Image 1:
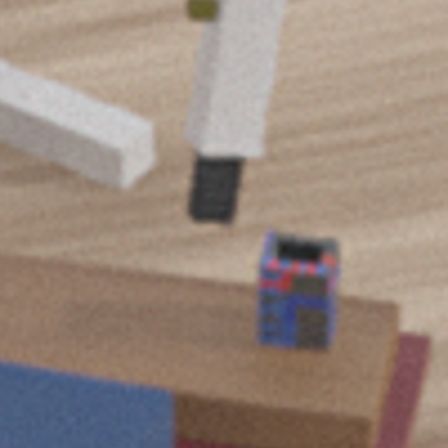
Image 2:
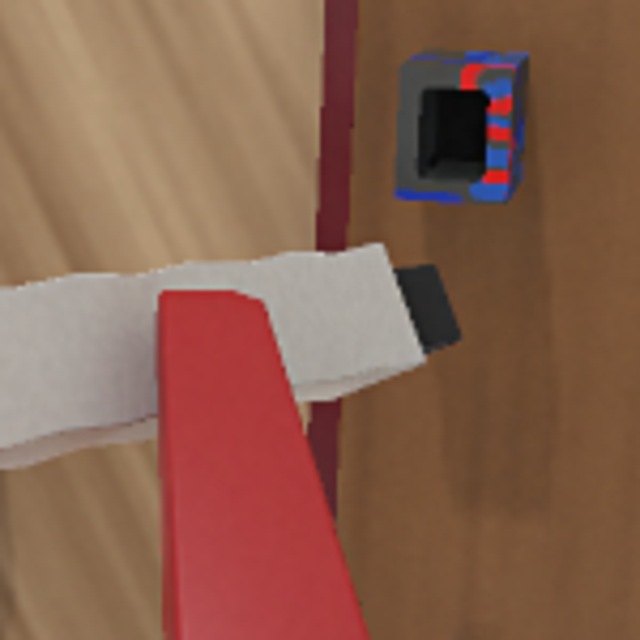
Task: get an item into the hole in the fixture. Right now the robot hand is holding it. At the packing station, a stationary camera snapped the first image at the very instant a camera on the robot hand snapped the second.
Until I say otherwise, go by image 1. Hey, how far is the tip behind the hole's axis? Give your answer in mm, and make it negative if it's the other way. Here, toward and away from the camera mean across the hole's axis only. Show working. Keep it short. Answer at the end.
Tip at [209, 219], hole at [299, 252]
Gap along the axis ≈ 3.0 mm
Pushed straight in, it lands at [209, 237]
Its miss has a component of 13.9 px away from the viewer
Scale that way ≈ 4.54 px/mm
Offset = 13.9 / 4.54 = 3.1 mm
=> 3.1
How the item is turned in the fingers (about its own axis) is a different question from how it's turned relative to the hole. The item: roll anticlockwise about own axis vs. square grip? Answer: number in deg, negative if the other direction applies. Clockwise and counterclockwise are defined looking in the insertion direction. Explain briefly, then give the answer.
Across its tip, its midline runs from [189, 218] to [230, 220]
Square in the fingers, that would run from [188, 215] to [231, 223]
So it's rolled about 23° anticlockwise
=> 23
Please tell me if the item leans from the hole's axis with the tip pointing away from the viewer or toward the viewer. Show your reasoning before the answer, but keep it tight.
If it were straight, the item would be seen about 53° from end-on
It's seen about 72° from end-on
Its back end leans 72 - 53 = 19° away from the viewer, so its tip points toward the viewer
=> toward
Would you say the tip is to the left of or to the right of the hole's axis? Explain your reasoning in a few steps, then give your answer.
Tip at [209, 219], hole at [299, 252]
Gap along the axis ≈ 3.0 mm
Pushed straight in, it lands at [209, 237]
Its miss has a component of 89.4 px to the left
Scale that way ≈ 7.49 px/mm
Offset = 89.4 / 7.49 = 11.9 mm
=> left
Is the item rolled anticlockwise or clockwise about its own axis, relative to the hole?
anticlockwise
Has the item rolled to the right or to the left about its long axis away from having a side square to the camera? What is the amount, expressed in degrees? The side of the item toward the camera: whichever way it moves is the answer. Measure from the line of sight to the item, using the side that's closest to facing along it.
Hard to tell from this view: somewhere between 3° left and 37° right. A closer look or another angle would help.
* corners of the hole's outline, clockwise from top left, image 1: [277, 238], [327, 244], [320, 266], [271, 260]
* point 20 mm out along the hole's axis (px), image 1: [301, 130]
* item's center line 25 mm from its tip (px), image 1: [238, 42]
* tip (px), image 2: [426, 310]
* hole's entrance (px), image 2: [452, 135]
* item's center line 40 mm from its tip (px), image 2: [102, 363]
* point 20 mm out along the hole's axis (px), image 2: [414, 173]
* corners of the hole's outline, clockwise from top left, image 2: [420, 86], [490, 90], [485, 183], [415, 179]
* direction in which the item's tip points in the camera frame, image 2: [0.61, -0.06, 0.79]
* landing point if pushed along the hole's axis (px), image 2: [431, 302]
